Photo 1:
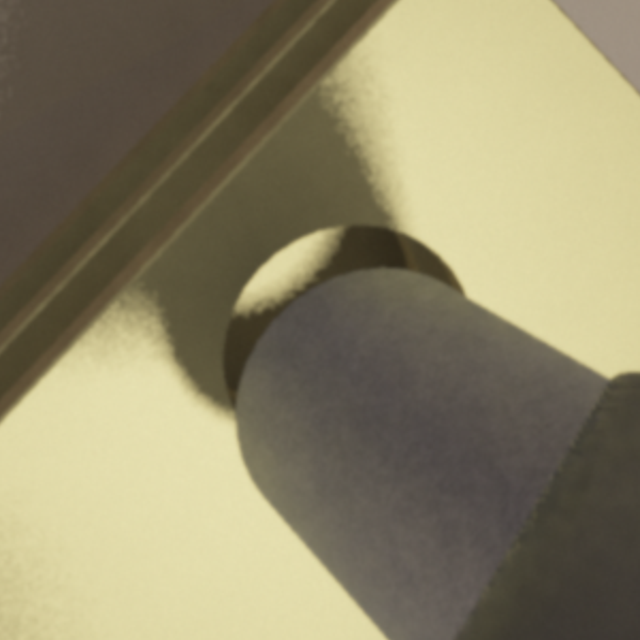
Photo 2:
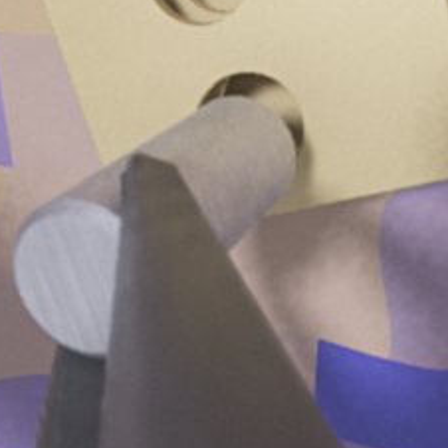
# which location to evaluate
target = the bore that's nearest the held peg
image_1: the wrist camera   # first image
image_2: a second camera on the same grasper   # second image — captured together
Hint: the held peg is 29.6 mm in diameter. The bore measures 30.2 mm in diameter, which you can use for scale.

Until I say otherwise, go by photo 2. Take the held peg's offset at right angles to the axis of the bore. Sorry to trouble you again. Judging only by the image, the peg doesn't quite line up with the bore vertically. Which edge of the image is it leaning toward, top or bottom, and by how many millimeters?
Bottom, 1.2 mm

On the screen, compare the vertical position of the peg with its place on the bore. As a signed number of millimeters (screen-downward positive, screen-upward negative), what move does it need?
-1.2 mm

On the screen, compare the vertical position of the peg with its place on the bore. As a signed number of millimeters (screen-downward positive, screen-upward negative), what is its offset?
+1.2 mm

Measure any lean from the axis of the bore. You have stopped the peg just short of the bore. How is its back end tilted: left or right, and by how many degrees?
Left, 4°

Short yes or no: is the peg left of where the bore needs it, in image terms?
No

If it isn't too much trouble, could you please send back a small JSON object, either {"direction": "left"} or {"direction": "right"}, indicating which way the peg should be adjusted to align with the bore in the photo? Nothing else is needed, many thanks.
{"direction": "left"}

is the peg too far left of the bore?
no
